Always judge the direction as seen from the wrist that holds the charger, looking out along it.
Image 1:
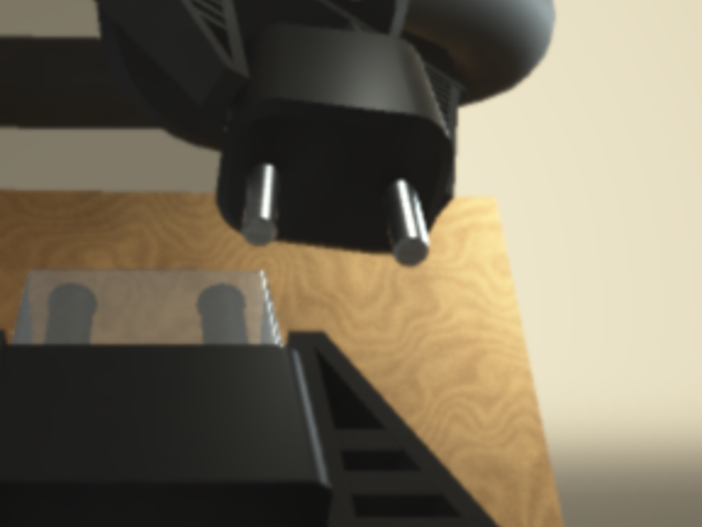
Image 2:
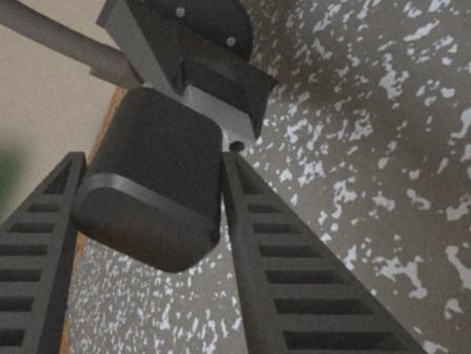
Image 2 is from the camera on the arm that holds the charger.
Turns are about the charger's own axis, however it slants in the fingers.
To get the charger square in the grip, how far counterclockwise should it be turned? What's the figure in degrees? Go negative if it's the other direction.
27
